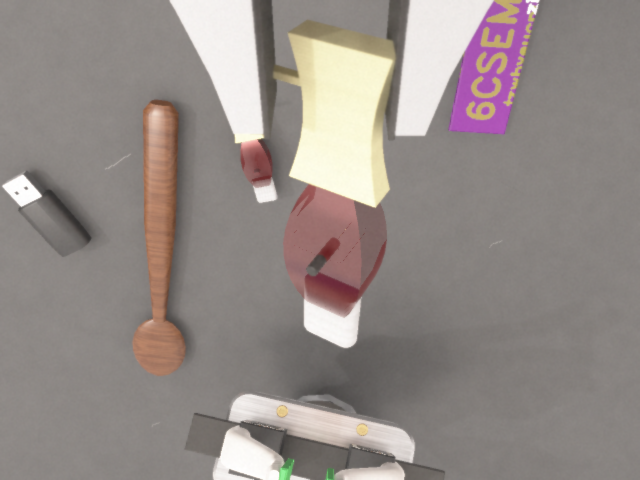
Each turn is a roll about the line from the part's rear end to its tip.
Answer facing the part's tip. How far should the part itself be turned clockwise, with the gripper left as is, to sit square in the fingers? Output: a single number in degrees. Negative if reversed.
29
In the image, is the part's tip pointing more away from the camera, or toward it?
away
